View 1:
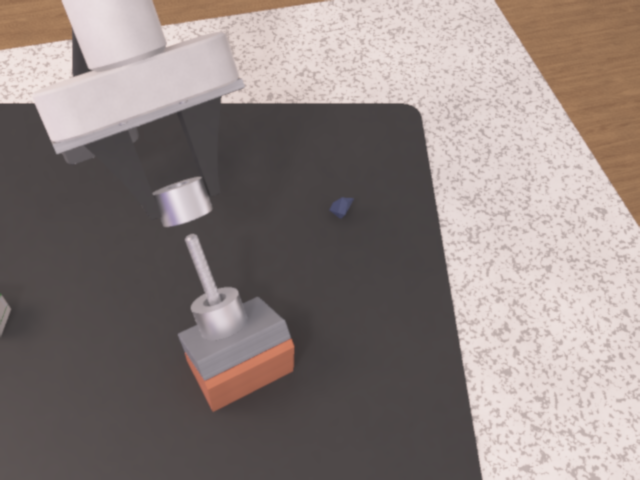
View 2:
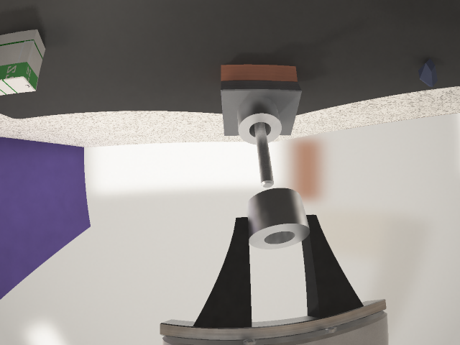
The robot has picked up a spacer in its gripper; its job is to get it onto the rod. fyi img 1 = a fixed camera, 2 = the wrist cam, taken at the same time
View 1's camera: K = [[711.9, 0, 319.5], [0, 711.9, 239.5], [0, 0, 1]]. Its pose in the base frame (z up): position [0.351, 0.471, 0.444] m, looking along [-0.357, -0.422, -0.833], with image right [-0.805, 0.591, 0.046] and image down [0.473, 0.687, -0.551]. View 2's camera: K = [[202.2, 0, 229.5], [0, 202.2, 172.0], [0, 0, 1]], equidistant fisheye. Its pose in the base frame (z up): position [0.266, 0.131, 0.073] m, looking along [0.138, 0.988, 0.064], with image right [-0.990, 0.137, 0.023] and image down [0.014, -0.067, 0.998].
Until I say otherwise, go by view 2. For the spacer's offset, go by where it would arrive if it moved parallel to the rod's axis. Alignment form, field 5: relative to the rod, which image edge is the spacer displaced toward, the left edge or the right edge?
Right edge

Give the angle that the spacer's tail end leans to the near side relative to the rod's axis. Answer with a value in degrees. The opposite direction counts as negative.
8

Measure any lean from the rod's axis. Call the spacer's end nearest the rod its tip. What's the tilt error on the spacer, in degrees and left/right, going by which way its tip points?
3° left

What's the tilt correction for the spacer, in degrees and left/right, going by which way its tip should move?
3° right

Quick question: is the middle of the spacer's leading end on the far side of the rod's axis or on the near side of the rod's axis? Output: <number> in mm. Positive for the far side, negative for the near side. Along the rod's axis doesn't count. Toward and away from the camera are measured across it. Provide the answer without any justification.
1.6
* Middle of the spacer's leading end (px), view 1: (188, 217)
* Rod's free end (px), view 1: (190, 236)
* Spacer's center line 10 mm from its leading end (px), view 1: (182, 201)
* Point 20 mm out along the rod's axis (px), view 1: (178, 205)
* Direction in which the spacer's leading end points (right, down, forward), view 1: [0.30, 0.92, 0.24]
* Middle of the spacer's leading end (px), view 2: (273, 204)
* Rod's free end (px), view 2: (267, 185)
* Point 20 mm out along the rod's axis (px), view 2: (271, 218)
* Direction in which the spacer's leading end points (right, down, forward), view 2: [-0.03, -0.74, 0.67]
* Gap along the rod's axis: 11.5 mm
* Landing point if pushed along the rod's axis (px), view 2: (271, 186)
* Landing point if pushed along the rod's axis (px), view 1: (194, 234)
